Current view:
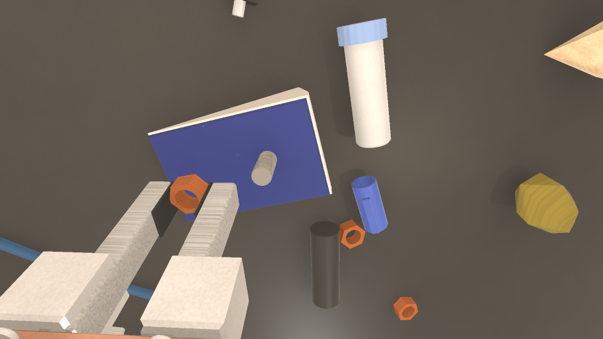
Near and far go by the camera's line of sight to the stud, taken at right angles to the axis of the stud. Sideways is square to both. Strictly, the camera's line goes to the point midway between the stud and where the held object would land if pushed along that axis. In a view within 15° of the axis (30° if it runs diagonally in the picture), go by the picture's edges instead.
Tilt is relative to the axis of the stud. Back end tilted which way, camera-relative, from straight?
Away from the camera.
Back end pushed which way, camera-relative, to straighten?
Toward the camera.
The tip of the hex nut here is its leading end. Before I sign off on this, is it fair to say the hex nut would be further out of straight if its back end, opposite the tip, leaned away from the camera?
Yes
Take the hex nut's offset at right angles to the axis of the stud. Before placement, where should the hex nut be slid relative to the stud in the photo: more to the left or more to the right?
It should be slid more to the right.
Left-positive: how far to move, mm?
-19.9 mm
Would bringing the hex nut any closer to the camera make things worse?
No
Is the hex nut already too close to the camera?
No
